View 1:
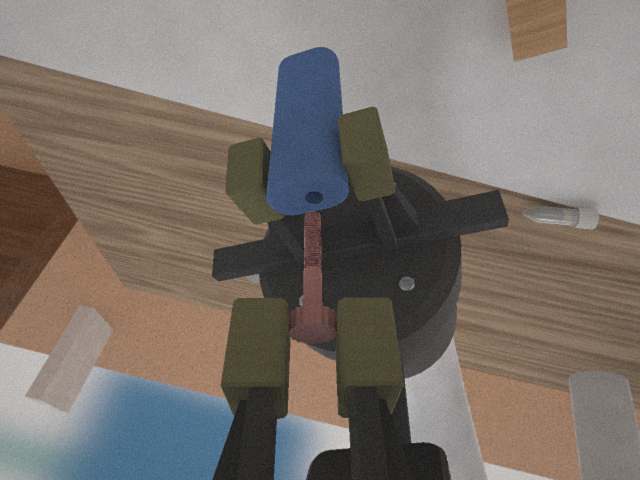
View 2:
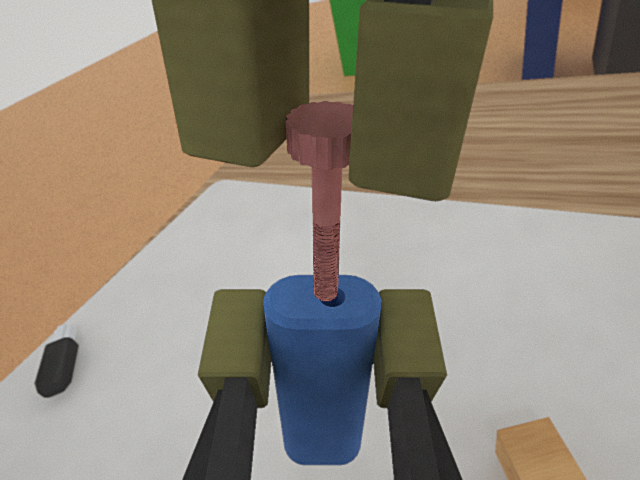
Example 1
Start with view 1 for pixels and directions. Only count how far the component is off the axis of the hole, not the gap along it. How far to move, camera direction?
2.5 mm toward the camera.
